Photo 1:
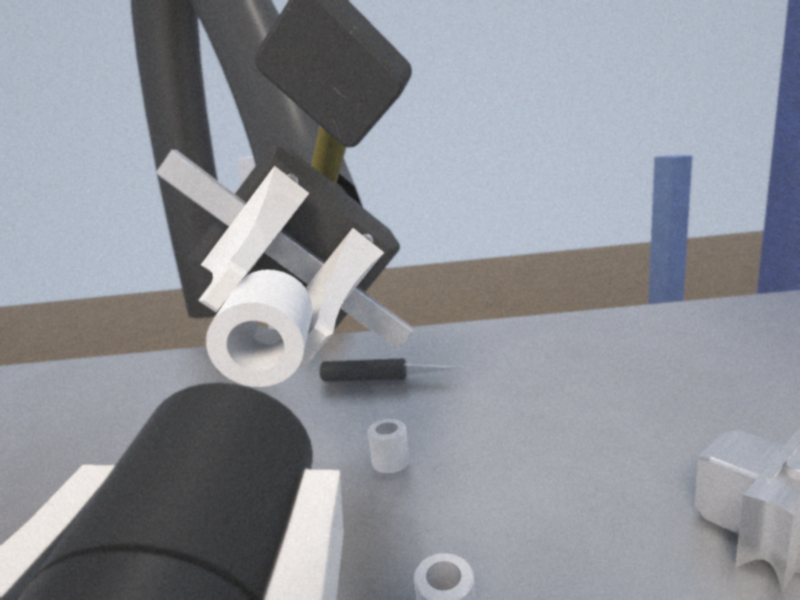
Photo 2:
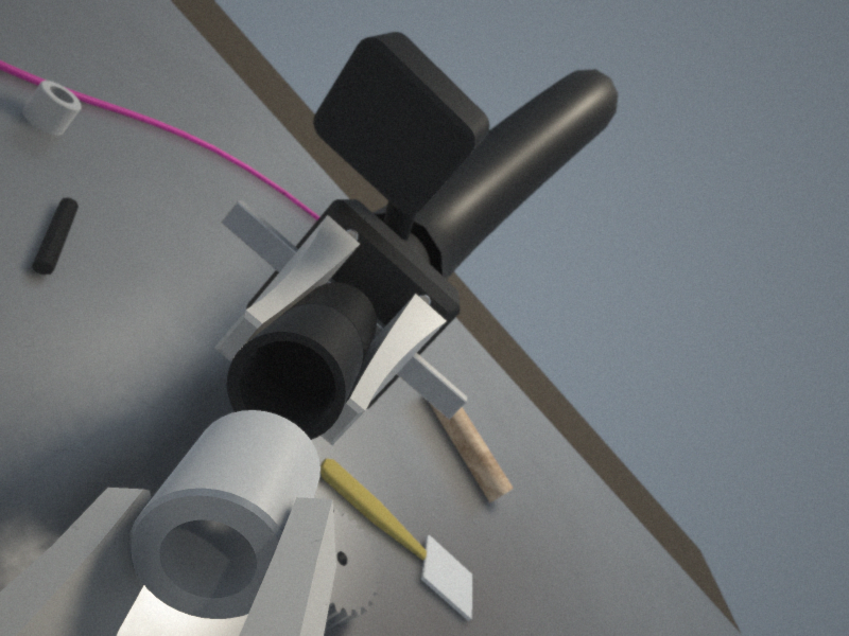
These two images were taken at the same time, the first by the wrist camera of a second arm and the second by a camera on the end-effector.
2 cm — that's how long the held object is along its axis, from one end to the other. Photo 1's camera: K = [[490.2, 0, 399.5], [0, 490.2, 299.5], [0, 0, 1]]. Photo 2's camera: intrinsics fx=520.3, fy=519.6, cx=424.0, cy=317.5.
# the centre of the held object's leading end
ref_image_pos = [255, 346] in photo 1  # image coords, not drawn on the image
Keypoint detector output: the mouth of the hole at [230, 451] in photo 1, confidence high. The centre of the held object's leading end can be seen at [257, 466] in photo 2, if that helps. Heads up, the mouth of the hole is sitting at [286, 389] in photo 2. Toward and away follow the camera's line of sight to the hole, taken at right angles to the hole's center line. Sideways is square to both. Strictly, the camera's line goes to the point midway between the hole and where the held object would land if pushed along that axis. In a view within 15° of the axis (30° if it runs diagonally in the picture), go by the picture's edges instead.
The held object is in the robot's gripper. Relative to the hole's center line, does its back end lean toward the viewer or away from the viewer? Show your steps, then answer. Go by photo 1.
Leading end at [255, 346]
10 mm back along its center line: [264, 324]
If it were straight, that would be at [267, 323]
The difference has a component of 2.3 px away from the viewer
At about 3.9 px/mm, that's 2.3 / 3.9 = 0.6 mm
Its back end leans asin(0.6 / 10) = 3° that way, so its leading end points toward the viewer
Answer: Away

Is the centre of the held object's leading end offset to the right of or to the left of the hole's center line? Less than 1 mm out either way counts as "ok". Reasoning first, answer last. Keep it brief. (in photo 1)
Leading end at [255, 346], hole at [230, 451]
Gap along the axis ≈ 29.0 mm
Pushed straight in, it lands at [205, 443]
Its miss has a component of 26.5 px to the left
Scale that way ≈ 6.79 px/mm
Offset = 26.5 / 6.79 = 3.9 mm
Answer: Left

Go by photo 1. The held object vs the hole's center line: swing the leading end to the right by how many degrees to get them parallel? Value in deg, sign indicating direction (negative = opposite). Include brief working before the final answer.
Leading end at [255, 346]
10 mm back along its center line: [264, 324]
If it were straight, that would be at [267, 323]
The difference has a component of 1.9 px to the left
At about 4.61 px/mm, that's 1.9 / 4.61 = 0.4 mm
Its back end leans asin(0.4 / 10) = 2° that way, so its leading end points to the right
Answer: -2
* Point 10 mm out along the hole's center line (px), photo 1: [248, 410]
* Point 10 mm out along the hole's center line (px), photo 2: [271, 408]
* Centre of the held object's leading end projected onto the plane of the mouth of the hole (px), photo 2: [304, 394]

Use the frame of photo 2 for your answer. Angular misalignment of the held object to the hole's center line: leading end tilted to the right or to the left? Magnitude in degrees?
Left, 1°
